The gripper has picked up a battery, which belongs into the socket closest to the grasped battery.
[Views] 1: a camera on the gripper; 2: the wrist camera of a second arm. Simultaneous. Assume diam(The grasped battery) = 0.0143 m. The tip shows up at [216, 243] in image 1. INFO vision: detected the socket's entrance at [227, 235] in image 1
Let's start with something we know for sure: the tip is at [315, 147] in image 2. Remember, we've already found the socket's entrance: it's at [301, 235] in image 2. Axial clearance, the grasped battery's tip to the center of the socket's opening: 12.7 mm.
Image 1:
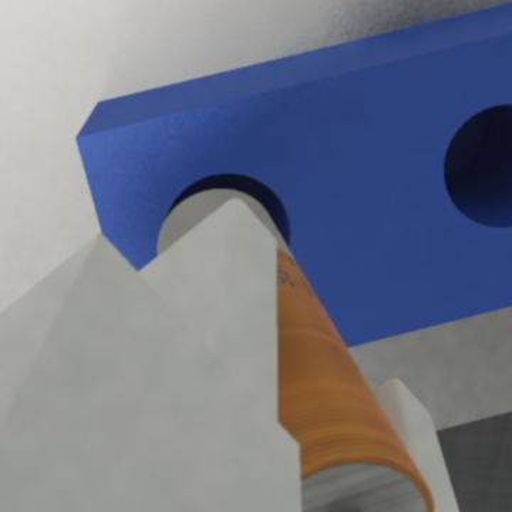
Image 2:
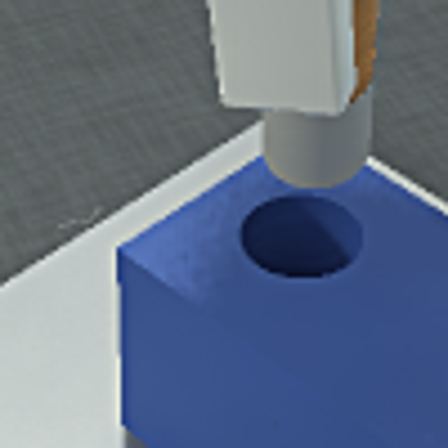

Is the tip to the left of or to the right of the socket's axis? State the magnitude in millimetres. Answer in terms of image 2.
1.0 mm right
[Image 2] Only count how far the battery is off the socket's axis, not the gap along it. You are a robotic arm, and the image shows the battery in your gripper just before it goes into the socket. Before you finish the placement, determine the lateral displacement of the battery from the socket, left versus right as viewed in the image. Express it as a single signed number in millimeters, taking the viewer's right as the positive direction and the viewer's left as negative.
+1.0 mm
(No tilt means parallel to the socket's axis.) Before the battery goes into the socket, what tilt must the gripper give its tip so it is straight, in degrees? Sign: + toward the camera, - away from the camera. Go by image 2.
+12°
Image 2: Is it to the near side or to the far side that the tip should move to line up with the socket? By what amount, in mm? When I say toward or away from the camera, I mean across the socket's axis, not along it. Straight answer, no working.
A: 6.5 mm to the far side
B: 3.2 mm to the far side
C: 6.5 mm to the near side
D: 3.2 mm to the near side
D
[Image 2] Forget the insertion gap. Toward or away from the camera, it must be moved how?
Toward the camera
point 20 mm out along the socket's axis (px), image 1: [237, 283]
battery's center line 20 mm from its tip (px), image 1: [251, 326]
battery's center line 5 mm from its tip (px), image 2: [316, 122]
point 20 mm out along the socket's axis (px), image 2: [310, 117]
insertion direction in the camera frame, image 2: [0.03, 0.61, 0.79]
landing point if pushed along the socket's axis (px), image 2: [309, 220]
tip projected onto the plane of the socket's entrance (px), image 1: [212, 216]
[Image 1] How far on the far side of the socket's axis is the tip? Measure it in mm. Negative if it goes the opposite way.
-3.0
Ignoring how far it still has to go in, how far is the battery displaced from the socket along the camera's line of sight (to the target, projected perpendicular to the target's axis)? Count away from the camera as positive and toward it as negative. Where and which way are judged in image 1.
-3.0 mm
